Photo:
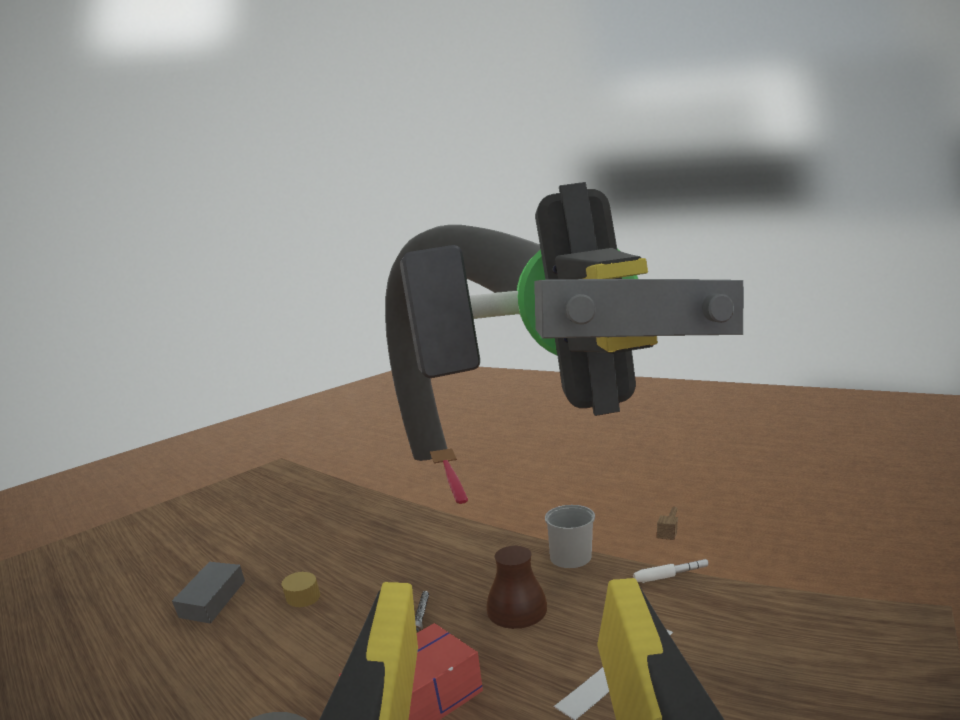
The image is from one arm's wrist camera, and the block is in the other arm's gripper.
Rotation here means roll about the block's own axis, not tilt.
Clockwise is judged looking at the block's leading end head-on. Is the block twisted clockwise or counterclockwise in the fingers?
Clockwise

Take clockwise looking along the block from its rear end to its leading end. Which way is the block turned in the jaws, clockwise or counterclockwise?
Counterclockwise

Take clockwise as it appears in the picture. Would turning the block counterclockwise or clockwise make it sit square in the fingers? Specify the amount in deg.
Counterclockwise, 8°
